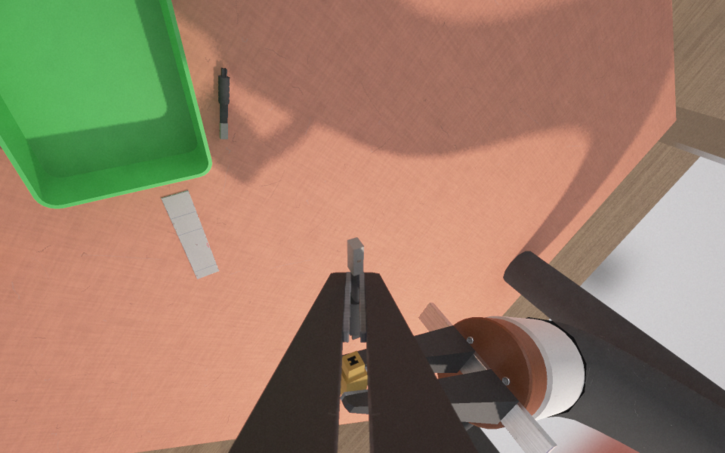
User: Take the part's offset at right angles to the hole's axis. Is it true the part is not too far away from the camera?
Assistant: No
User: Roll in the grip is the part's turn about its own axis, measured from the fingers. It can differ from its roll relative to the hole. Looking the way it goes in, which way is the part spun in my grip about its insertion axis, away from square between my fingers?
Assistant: Counterclockwise
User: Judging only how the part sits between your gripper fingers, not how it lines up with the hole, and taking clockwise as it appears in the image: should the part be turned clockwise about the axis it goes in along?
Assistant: Yes
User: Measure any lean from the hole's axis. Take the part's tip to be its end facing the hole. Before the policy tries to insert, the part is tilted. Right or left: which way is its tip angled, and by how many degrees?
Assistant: Right, 2.0 degrees
